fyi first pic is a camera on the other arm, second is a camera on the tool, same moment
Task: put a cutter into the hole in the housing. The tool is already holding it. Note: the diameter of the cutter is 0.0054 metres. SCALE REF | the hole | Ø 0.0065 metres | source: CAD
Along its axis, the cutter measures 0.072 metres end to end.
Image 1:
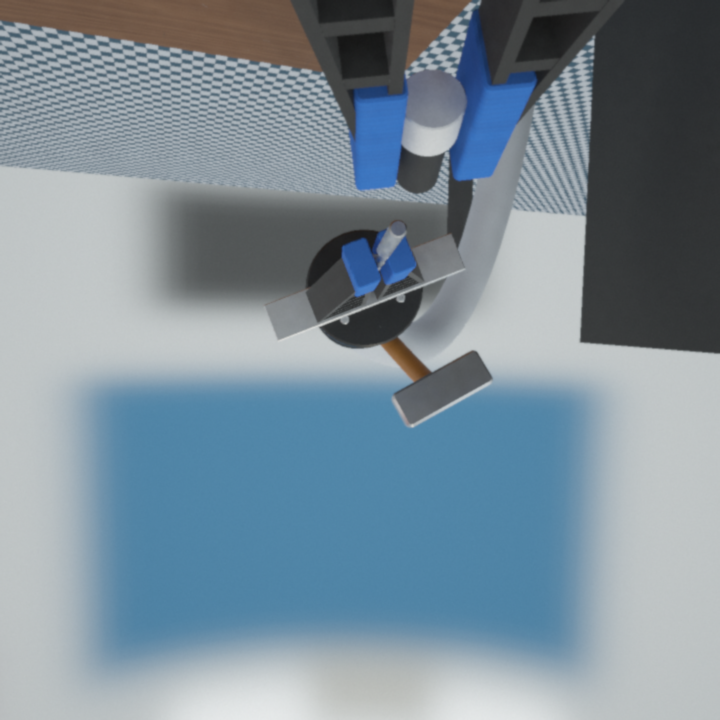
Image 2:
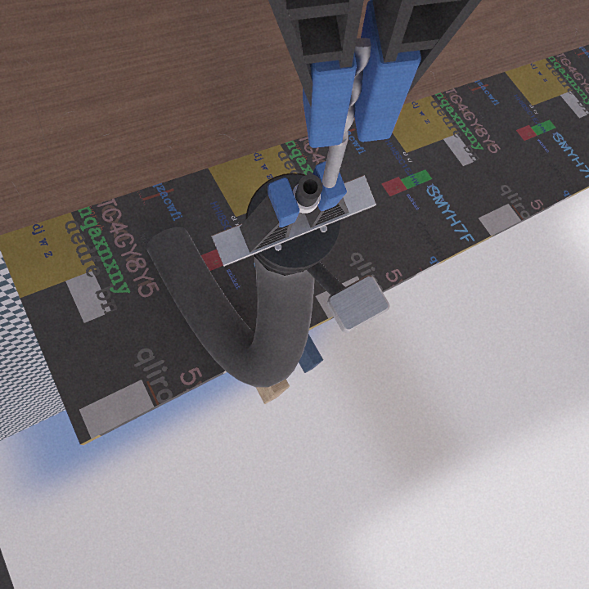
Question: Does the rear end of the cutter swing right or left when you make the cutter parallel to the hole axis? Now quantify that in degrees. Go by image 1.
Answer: 6° right
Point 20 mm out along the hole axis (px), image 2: [315, 175]
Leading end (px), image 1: [398, 228]
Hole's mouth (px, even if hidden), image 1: [416, 174]
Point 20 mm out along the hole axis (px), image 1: [409, 210]
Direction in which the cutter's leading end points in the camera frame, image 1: [0.08, 0.01, -1.00]
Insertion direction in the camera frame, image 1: [0.01, -0.19, -0.98]
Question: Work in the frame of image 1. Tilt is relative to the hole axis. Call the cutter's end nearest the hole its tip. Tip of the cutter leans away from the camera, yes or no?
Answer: No
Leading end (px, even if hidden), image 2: [328, 182]
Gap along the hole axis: 21.4 mm
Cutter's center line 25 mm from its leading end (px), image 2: [336, 149]
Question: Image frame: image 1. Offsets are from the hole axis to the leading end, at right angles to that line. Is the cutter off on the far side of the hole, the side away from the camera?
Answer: No
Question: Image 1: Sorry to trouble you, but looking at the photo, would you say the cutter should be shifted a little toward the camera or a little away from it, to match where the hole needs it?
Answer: away
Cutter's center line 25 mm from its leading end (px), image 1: [387, 246]
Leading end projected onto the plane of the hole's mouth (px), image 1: [404, 192]
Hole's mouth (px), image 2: [310, 186]
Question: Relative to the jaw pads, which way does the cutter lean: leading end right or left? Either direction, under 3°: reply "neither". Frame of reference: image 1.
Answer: neither
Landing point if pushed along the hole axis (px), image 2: [322, 193]
